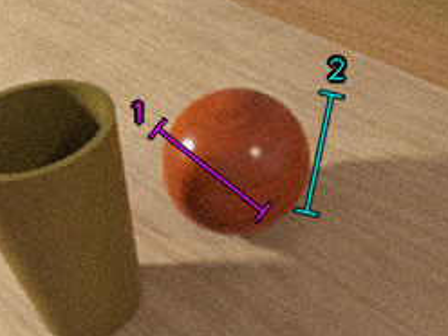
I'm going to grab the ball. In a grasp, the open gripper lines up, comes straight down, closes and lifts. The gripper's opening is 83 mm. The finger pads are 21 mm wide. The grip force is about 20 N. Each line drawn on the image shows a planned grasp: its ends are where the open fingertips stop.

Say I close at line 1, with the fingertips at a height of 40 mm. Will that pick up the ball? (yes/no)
yes
